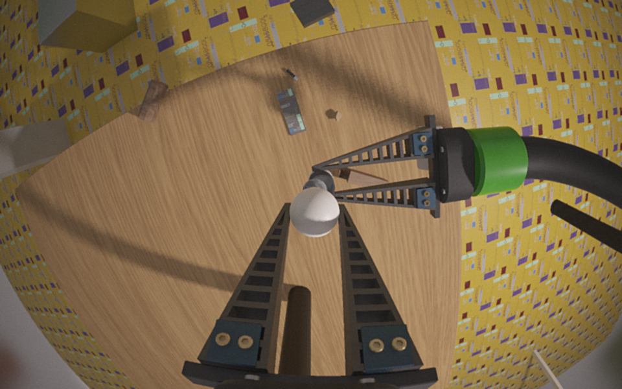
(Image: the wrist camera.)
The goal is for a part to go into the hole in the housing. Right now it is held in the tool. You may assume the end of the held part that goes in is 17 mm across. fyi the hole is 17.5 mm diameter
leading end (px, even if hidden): (314, 190)
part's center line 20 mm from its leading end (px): (314, 201)
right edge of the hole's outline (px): (332, 188)
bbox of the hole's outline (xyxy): [309, 176, 332, 199]
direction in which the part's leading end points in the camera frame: [0.02, -0.37, 0.93]
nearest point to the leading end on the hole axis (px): (321, 195)
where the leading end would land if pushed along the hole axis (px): (314, 183)
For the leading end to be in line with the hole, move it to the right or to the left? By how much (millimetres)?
5.0 mm right
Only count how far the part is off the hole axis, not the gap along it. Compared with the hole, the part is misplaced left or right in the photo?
Left
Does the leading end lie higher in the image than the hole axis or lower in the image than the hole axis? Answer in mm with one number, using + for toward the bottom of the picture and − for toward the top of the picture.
-3.6
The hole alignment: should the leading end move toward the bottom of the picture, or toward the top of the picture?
down
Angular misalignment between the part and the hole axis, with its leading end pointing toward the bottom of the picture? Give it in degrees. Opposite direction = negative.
-6
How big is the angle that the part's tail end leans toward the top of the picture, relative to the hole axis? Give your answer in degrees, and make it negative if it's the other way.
-6
